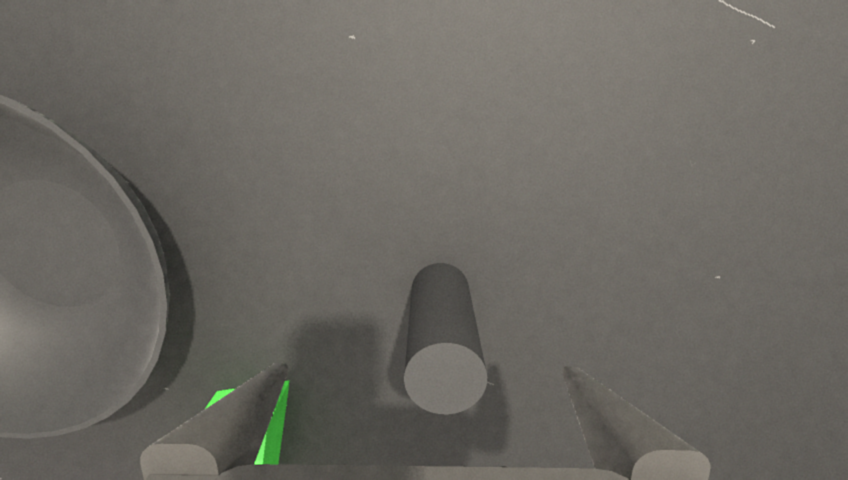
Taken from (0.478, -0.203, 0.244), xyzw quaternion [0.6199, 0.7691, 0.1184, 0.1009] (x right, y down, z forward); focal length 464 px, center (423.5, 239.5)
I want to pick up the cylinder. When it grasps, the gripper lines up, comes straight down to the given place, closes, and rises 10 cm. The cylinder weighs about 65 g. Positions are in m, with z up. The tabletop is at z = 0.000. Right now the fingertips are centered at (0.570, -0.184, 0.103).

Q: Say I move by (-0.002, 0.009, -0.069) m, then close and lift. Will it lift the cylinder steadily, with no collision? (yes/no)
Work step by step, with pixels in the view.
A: Open fingertips: (346, 288) and (542, 290)
Their height above the table: 0.034 m
Way in: clear.
The fingers overlap it by 0.052 m from their tips.
Width at the pads: 0.030 m
Once gripped, the pads press on it about 15° from head-on.
Weight: about 65 g
Center of mass: (442, 326), 0.015 m horizontally from the middle of where it's gripped
The pads can hold that.
Answer: yes
